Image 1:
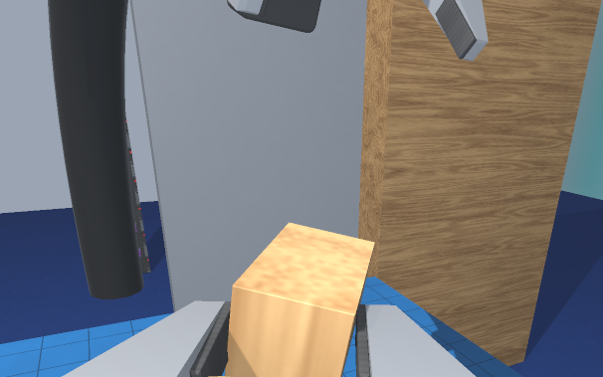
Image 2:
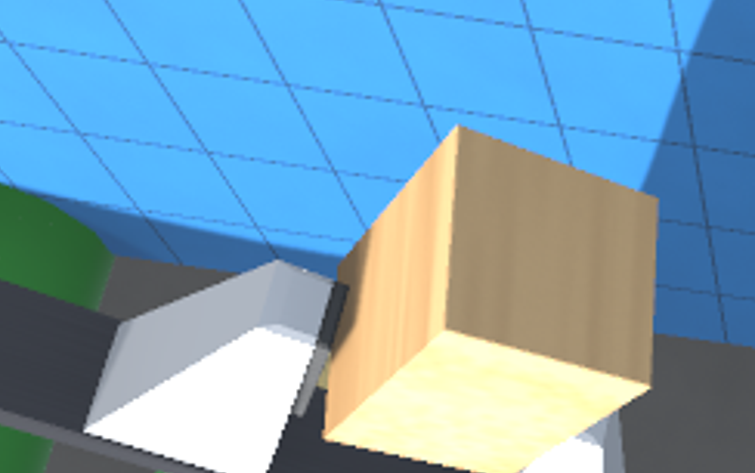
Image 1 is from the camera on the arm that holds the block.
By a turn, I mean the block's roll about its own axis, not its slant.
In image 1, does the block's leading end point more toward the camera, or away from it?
away
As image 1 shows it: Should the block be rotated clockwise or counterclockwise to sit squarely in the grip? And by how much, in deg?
counterclockwise, 10 deg
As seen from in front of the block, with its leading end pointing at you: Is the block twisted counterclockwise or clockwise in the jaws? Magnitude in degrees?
counterclockwise, 10 deg
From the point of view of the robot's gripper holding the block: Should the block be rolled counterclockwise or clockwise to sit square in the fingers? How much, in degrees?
counterclockwise, 10 deg
